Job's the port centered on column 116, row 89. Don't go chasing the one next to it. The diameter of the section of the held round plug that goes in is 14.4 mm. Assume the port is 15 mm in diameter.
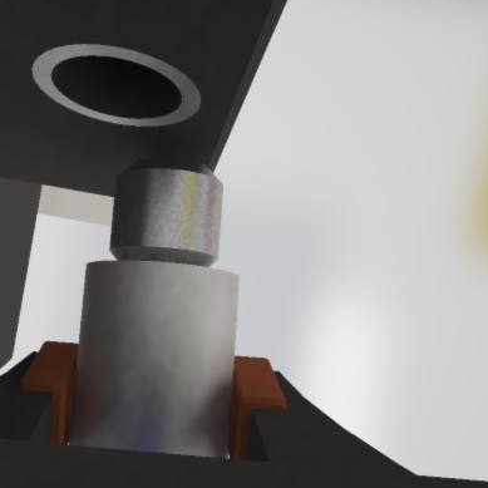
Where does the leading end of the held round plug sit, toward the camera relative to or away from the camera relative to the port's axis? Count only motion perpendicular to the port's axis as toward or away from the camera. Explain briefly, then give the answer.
Tip at (170, 167), port at (116, 89)
Gap along the axis ≈ 3.0 mm
Pushed straight in, it lands at (174, 146)
Its miss has a component of 45.1 px away from the camera
Scale that way ≈ 3.21 px/mm
Offset = 45.1 / 3.21 = 14.0 mm
So: away
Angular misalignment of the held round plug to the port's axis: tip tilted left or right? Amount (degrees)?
left, 5°
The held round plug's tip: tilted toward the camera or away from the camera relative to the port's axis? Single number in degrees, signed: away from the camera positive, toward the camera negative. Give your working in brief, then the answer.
If it were straight, the held round plug would be seen about 71° from end-on
It's seen about 74° from end-on
Its back end leans 74 - 71 = 3° away from the camera, so its tip points toward the camera
So: -3
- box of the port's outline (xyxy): [51, 55, 181, 118]
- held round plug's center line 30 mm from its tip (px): (152, 396)
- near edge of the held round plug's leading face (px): (174, 157)
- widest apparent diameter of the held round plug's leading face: 75 px
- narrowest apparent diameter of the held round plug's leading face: 20 px
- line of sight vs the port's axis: 65°
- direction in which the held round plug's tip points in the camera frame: [0.09, -0.99, 0.13]
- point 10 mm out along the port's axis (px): (99, 172)
